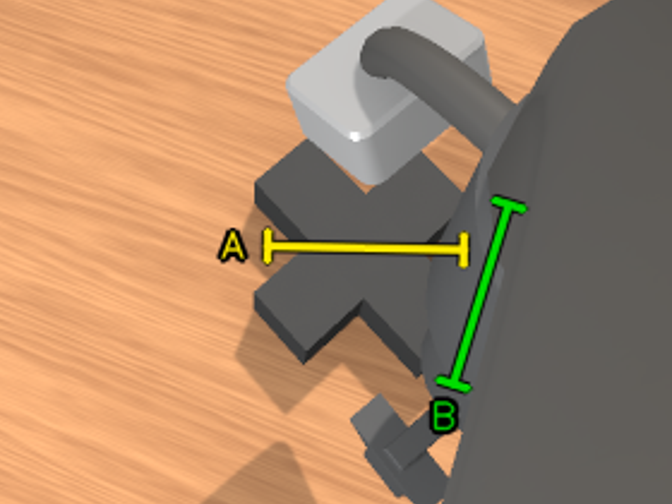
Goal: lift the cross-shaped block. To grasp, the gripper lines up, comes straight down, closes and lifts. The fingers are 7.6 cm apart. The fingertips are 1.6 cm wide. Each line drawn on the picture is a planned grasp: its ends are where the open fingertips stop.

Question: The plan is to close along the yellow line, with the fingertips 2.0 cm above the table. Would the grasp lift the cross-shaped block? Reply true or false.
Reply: true
